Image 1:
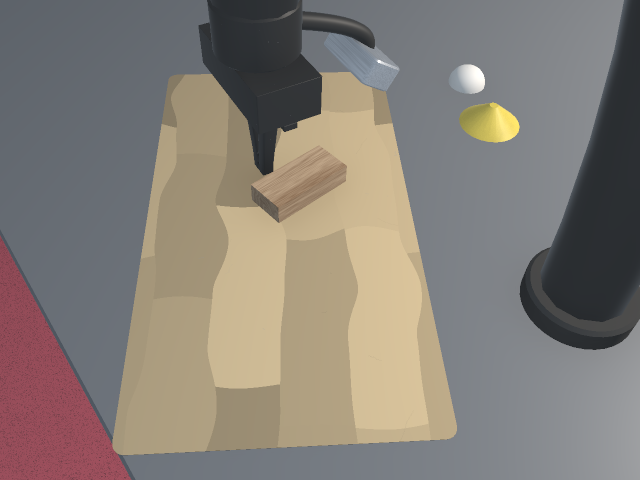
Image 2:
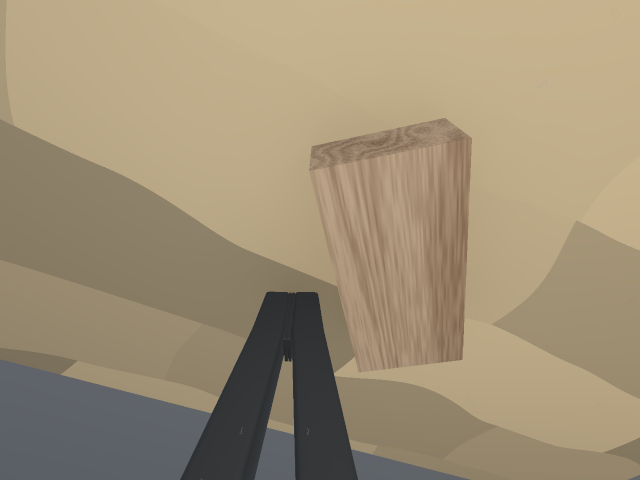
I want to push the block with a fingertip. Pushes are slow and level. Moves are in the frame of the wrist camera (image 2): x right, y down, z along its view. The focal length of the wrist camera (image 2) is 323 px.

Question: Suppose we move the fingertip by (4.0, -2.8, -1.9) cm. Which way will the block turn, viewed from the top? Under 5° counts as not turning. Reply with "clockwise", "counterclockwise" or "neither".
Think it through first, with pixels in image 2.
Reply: The push goes from (292, 303) to (421, 224).
In image 2, it goes mostly right.
The center of mass is at (395, 264).
The push's line passes above the center of mass.
Pushing right, above the center of mass, turns it clockwise.
Answer: clockwise

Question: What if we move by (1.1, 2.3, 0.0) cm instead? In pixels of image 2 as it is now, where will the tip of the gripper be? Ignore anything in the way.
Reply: (322, 366)
